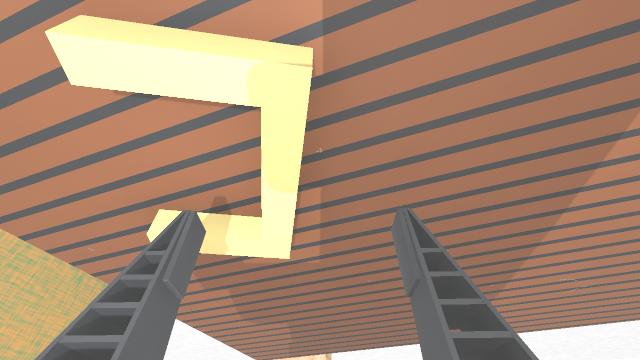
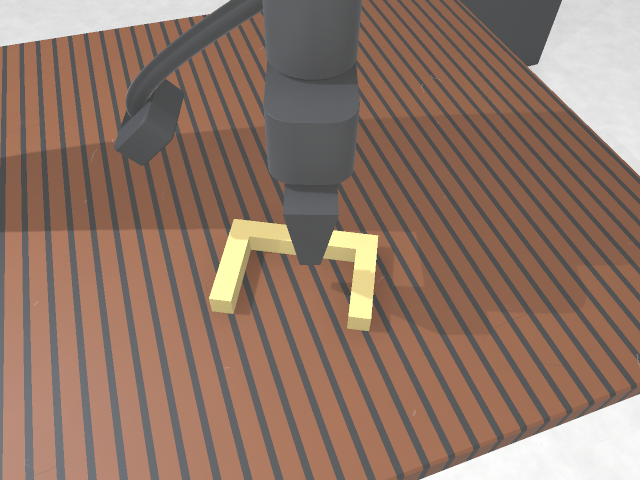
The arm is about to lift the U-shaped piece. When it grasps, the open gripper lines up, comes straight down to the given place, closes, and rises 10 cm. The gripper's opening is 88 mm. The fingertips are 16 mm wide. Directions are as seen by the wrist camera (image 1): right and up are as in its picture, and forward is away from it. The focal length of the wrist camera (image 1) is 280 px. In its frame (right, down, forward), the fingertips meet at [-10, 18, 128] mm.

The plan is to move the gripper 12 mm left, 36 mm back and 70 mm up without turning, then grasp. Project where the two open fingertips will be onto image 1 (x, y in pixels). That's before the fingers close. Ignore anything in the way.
[118, 25] and [386, 23]

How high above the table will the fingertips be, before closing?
8 mm

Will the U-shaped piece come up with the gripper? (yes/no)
no

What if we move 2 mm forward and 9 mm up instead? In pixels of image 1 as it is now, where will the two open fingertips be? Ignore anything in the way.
[203, 200] and [392, 198]

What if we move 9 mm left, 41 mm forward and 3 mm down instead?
[215, 215] and [360, 213]

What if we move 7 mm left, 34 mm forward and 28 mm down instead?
[213, 260] and [365, 258]

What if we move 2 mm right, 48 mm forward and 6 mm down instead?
[236, 219] and [376, 218]

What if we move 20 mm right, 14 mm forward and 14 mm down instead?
[251, 243] and [425, 242]
